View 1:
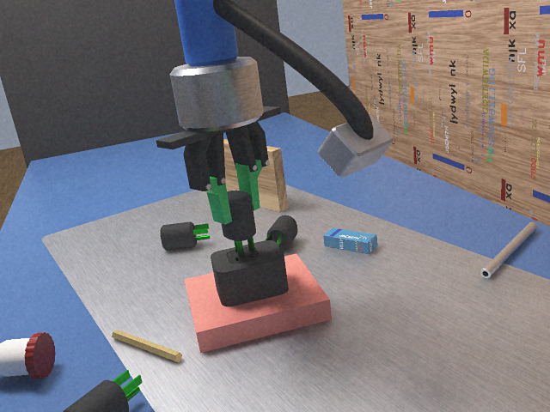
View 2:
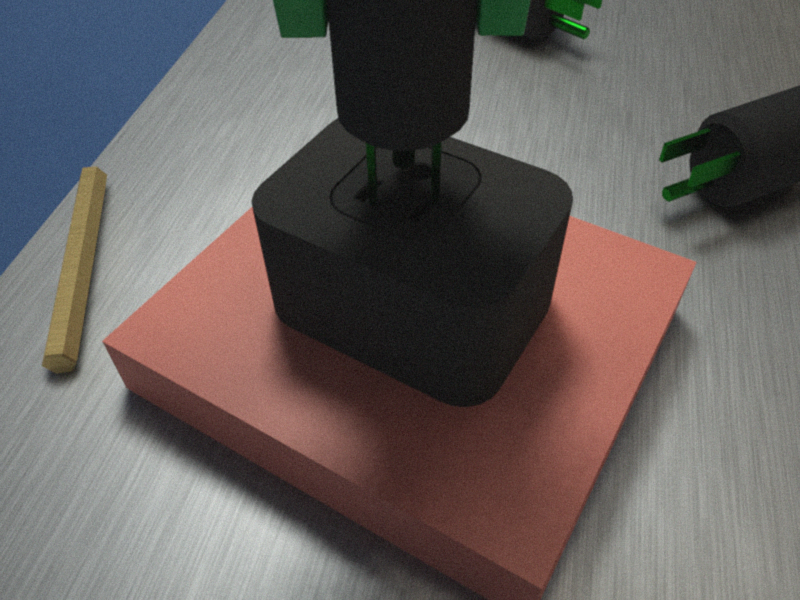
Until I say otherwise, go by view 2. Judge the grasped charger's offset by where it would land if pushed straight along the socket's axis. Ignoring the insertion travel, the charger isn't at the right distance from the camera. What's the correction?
Move it farther from the camera.
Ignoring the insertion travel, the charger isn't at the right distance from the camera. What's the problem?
It's too close to the camera.
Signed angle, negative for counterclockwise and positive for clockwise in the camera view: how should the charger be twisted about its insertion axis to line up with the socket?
32°
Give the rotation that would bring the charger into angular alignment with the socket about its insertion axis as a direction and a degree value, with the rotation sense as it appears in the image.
clockwise 32 deg
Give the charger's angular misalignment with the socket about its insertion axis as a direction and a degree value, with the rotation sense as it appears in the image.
anticlockwise 32 deg
